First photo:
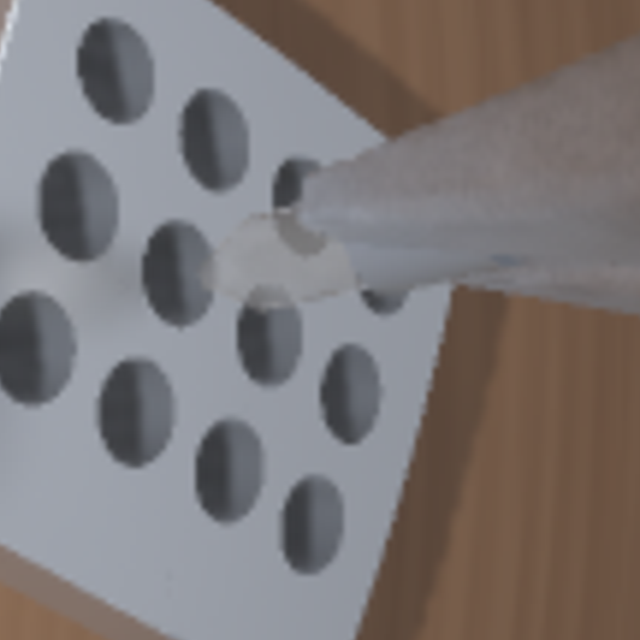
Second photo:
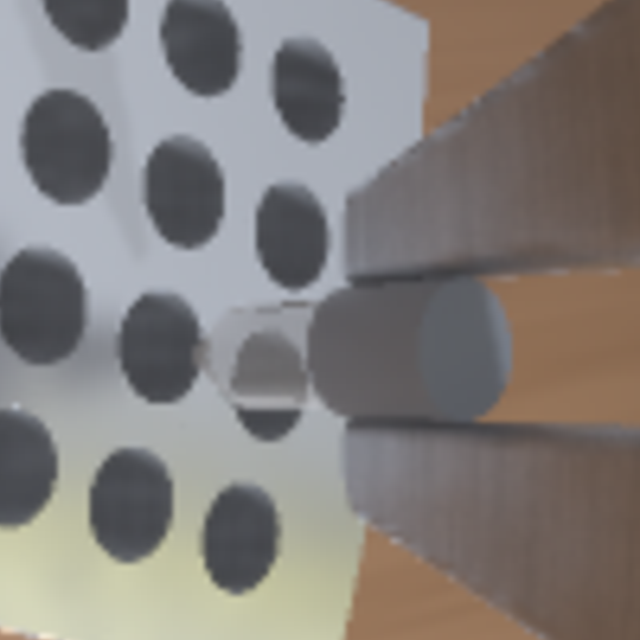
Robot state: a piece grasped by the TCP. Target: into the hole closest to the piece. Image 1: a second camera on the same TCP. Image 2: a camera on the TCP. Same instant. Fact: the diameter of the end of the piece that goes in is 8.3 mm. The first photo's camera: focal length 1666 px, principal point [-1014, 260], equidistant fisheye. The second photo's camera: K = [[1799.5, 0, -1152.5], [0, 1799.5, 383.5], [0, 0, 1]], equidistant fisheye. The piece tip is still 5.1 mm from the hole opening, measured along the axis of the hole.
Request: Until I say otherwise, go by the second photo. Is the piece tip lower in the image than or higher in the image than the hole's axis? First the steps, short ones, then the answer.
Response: Leading end at [201, 356], hole at [161, 346]
Gap along the axis ≈ 5.1 mm
Pushed straight in, it lands at [168, 357]
Its miss has a component of 10.7 px toward the bottom of the picture
Scale that way ≈ 11.23 px/mm
Offset = 10.7 / 11.23 = 1.0 mm
=> Lower
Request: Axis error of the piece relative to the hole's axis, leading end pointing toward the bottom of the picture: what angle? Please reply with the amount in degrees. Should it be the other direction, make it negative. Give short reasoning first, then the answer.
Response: Leading end at [201, 356]
30 mm back along its center line: [405, 350]
If it were straight, that would be at [428, 351]
The difference has a component of 1.0 px toward the top of the picture
At about 13.78 px/mm, that's 1.0 / 13.78 = 0.1 mm
Its tail end leans asin(0.1 / 30) = 0° that way
=> 0
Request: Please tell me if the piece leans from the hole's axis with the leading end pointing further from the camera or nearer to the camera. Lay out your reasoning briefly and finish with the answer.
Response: Leading end at [201, 356]
30 mm back along its center line: [405, 350]
If it were straight, that would be at [428, 351]
The difference has a component of 22.1 px nearer to the camera
At about 8.45 px/mm, that's 22.1 / 8.45 = 2.6 mm
Its tail end leans asin(2.6 / 30) = 5° that way, so its leading end points further from the camera
=> Further
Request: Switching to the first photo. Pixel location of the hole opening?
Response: [179, 273]
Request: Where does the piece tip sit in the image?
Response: [205, 276]
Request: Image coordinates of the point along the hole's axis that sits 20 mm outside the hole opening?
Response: [319, 257]
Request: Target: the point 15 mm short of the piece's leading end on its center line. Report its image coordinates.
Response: [313, 250]
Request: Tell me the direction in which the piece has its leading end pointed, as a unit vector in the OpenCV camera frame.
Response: [-0.03, 0.16, 0.99]
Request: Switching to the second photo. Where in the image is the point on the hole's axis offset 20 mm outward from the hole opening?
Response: [299, 342]
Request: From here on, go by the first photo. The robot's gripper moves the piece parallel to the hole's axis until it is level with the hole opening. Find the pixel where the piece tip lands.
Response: [172, 279]
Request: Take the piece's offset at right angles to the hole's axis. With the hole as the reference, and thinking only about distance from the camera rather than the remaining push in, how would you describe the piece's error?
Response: Closer to the camera than the target
